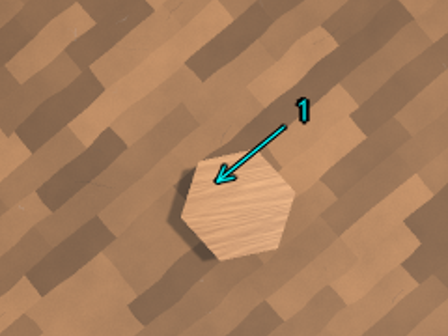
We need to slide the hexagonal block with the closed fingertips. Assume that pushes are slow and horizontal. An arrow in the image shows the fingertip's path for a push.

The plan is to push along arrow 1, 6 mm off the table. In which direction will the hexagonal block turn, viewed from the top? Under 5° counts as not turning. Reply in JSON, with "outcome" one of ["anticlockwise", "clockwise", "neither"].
{"outcome": "anticlockwise"}
